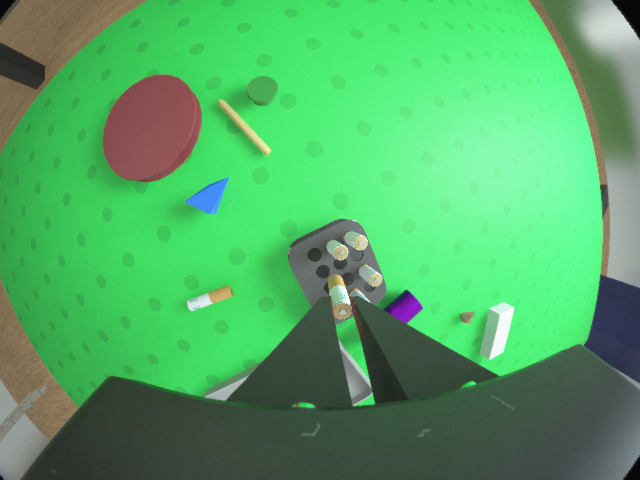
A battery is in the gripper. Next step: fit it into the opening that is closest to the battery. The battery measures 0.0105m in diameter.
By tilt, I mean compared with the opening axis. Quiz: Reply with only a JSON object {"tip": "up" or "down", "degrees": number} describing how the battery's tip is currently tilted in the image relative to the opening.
{"tip": "up", "degrees": 2}
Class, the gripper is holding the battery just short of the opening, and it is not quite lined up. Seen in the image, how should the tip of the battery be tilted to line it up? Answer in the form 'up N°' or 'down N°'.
down 2°
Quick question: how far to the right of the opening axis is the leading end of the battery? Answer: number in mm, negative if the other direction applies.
3.6
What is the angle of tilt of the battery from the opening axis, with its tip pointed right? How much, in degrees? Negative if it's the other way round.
8
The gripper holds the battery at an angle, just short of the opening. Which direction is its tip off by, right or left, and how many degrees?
Right, 8 degrees
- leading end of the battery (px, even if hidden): [335, 281]
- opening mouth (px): [323, 271]
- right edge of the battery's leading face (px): [342, 281]
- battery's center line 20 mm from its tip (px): [338, 292]
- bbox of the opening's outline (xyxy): [315, 264, 330, 278]
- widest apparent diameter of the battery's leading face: 15 px
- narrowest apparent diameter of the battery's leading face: 13 px
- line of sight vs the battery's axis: 21 degrees
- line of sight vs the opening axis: 19 degrees
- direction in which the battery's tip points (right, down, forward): [0.00, -0.22, 0.98]
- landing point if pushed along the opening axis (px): [327, 270]
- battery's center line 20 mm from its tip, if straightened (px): [342, 291]
